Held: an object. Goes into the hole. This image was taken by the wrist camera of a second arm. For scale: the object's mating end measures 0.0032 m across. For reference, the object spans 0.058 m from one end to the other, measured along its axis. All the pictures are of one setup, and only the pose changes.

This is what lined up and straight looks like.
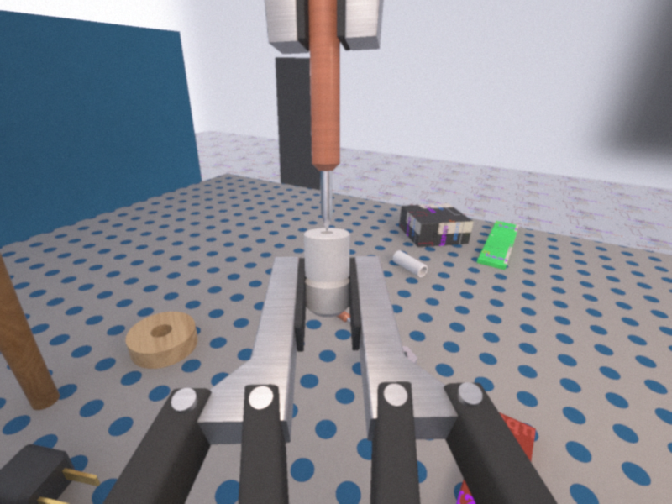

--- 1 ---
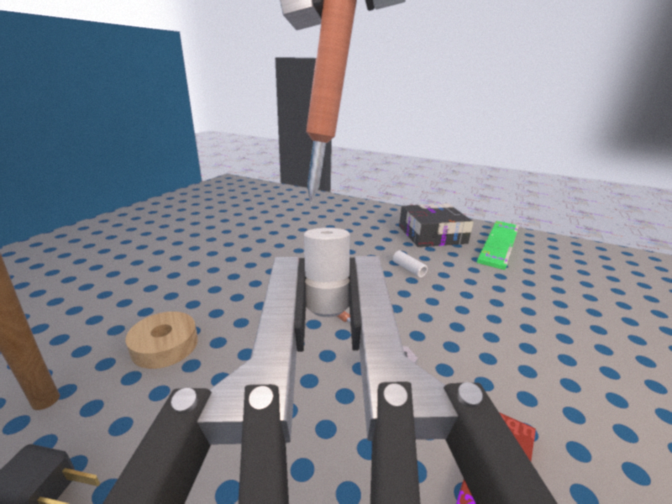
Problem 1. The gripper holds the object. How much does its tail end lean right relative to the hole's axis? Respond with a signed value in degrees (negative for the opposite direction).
10
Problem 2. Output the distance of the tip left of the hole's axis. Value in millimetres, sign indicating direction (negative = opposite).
4.4
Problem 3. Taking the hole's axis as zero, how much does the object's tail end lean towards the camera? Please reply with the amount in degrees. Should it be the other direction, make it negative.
3
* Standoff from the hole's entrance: 8.3 mm
